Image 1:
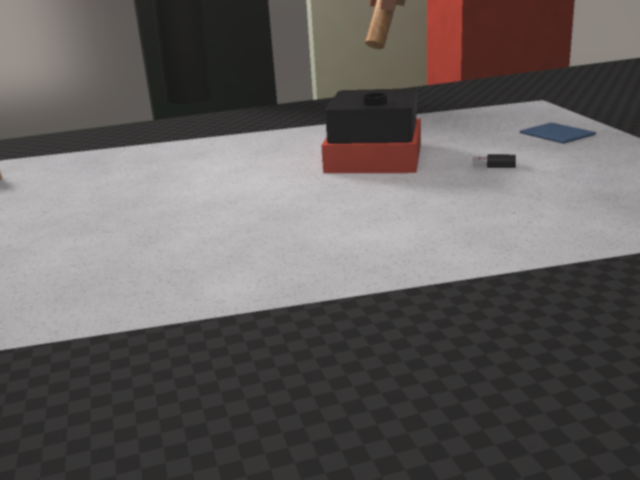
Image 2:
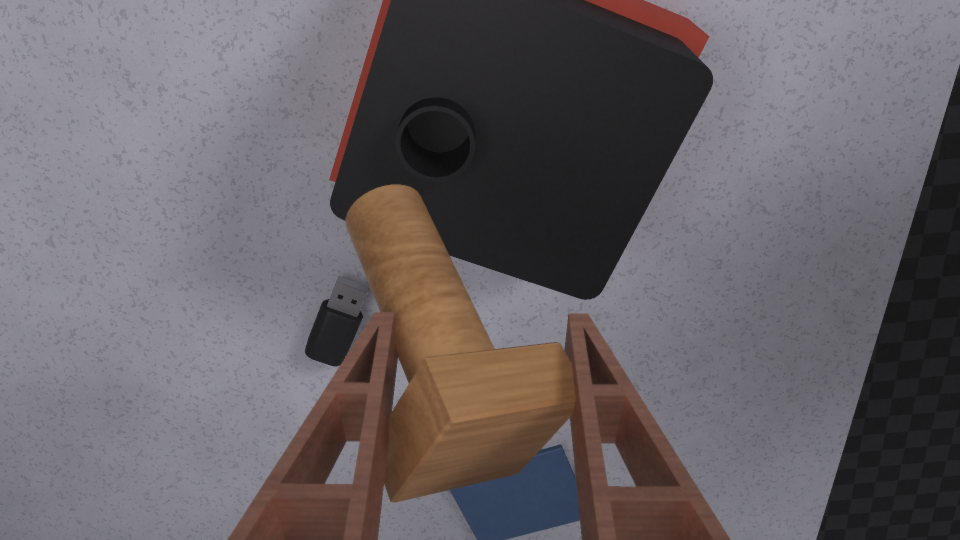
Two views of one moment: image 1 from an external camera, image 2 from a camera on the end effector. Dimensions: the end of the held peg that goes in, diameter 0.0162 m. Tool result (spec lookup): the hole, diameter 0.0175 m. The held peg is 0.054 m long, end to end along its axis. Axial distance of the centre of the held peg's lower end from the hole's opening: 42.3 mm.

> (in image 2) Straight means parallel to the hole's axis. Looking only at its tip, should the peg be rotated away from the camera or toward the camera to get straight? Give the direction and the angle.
Away from the camera, 20°
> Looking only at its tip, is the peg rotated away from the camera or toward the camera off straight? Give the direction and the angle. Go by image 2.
Toward the camera, 20°
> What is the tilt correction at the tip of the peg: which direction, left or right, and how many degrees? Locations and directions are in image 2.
Right, 28°
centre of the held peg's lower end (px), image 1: (374, 44)
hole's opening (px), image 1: (374, 95)
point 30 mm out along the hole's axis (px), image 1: (373, 58)
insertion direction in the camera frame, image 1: [0.06, 0.92, 0.40]
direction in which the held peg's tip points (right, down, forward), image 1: [-0.27, 0.96, -0.08]
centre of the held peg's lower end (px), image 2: (384, 213)
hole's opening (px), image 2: (435, 144)
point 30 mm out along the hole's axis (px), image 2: (427, 193)
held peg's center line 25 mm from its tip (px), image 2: (427, 311)
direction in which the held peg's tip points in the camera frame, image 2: [-0.38, -0.76, 0.53]
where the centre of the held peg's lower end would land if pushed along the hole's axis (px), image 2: (404, 141)
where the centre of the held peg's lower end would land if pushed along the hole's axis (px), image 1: (376, 96)
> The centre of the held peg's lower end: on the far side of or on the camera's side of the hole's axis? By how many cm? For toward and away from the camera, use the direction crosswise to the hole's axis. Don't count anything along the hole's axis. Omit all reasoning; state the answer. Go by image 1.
0.78 cm to the camera's side
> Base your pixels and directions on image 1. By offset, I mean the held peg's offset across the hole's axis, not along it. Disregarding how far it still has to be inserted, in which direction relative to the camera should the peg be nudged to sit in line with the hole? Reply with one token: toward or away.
away
